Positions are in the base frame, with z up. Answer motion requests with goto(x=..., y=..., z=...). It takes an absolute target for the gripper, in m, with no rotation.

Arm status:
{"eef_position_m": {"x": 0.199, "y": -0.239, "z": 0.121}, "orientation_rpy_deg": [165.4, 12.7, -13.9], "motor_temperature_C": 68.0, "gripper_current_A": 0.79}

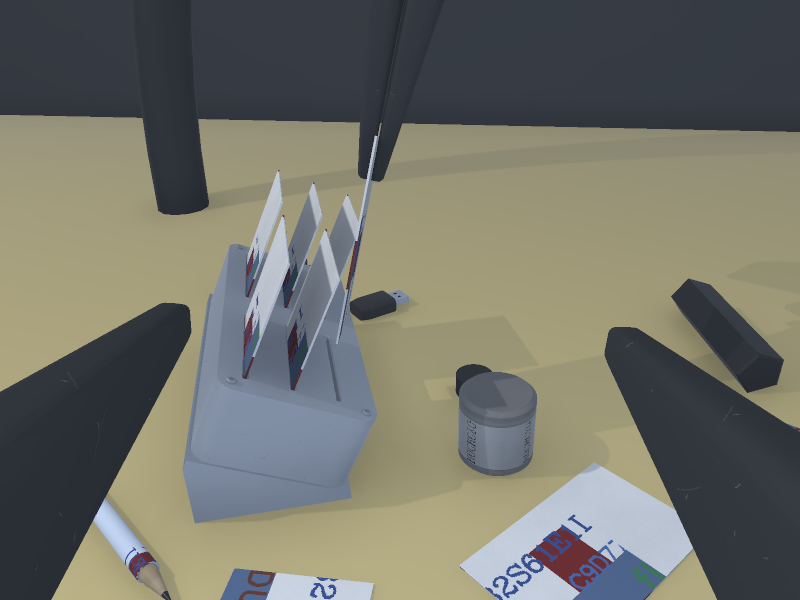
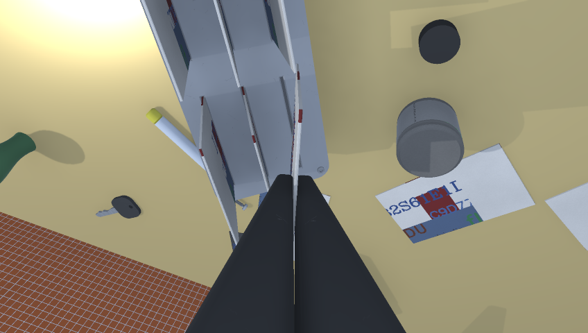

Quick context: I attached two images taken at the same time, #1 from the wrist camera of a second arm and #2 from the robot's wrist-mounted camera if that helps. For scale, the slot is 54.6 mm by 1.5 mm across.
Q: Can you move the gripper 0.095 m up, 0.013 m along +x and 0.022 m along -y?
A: goto(x=0.212, y=-0.261, z=0.216)
